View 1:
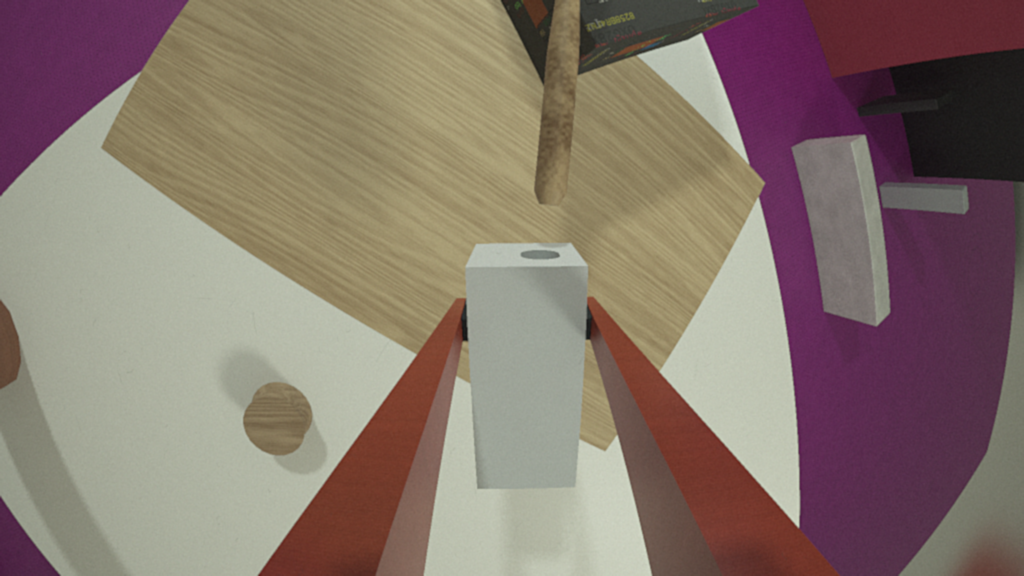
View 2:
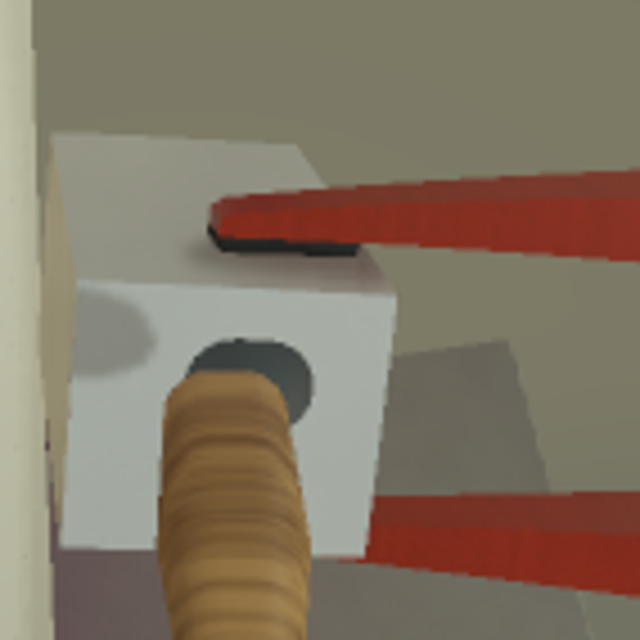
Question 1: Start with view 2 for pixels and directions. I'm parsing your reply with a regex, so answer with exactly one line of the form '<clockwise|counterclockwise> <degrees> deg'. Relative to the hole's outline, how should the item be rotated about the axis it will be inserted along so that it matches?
clockwise 4 deg
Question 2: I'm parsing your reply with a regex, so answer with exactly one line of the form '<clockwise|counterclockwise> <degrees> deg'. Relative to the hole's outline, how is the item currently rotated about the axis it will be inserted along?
counterclockwise 4 deg
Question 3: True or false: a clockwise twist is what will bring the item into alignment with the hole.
True
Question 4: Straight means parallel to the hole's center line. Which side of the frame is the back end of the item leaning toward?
Left
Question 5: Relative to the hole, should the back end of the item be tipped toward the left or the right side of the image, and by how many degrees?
Toward the right side, 3 degrees
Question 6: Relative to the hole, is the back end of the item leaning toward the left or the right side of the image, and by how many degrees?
Toward the left side, 3 degrees
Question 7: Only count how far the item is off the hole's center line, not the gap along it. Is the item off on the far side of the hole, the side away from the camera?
No
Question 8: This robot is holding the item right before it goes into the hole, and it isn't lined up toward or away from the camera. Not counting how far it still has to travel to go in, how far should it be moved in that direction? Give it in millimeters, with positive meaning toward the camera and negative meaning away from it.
-4.5 mm
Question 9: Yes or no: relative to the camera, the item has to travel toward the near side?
No
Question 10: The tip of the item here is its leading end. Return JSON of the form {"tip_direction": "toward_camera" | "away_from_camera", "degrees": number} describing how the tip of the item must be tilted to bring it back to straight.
{"tip_direction": "toward_camera", "degrees": 8}
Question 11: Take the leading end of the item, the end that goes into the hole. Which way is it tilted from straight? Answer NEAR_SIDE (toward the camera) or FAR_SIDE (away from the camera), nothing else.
FAR_SIDE
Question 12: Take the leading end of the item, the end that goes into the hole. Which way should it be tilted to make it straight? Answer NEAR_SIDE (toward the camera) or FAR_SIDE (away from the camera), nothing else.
NEAR_SIDE
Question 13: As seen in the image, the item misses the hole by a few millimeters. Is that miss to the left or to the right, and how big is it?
To the left, 3.1 mm
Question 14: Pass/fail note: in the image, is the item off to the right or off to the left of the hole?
Off to the left
